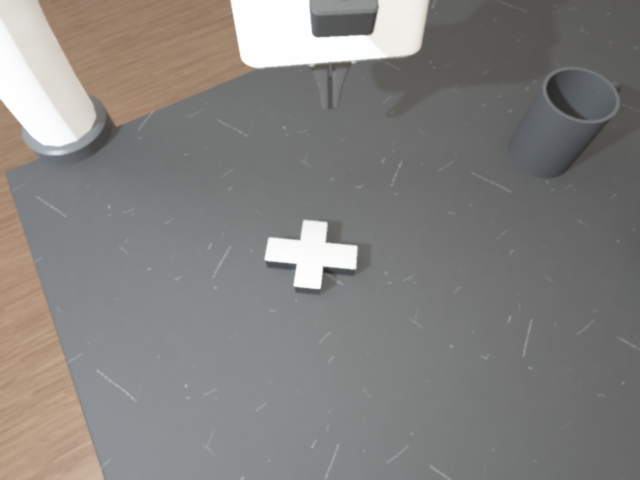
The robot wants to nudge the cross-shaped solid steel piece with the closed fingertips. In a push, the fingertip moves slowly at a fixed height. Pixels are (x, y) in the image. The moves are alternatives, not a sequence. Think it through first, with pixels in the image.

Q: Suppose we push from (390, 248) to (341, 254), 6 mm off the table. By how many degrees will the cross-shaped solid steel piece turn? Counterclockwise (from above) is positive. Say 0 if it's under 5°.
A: Center of mass: (311, 257)
The line of the push goes through the center of mass.
That leaves almost no lever to turn it.
Answer: 0

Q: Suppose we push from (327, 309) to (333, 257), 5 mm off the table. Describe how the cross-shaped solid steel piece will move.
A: Center of mass: (311, 257)
Looking along the push, its line passes 21 mm right of the center of mass.
Pushing on the right turns it counterclockwise.
Answer: It slides, and turns counterclockwise by about 30° (seen from above).

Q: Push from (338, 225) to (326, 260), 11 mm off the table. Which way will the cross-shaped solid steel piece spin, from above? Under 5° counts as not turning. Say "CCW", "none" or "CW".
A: Center of mass: (311, 257)
Looking along the push, its line passes 14 mm left of the center of mass.
Pushing on the left turns it clockwise.
Answer: CW

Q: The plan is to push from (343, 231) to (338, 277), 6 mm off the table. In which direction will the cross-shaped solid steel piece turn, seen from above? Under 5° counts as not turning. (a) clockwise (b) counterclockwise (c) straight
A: Center of mass: (311, 257)
Looking along the push, its line passes 28 mm left of the center of mass.
Pushing on the left turns it clockwise.
Answer: a

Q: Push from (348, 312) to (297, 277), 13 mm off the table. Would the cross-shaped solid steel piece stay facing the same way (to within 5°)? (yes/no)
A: Center of mass: (311, 257)
Looking along the push, its line passes 26 mm left of the center of mass.
Pushing on the left turns it clockwise.
Answer: no

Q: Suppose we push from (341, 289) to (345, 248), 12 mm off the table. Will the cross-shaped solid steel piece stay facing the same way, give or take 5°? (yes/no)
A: Center of mass: (311, 257)
Looking along the push, its line passes 31 mm right of the center of mass.
Pushing on the right turns it counterclockwise.
Answer: no
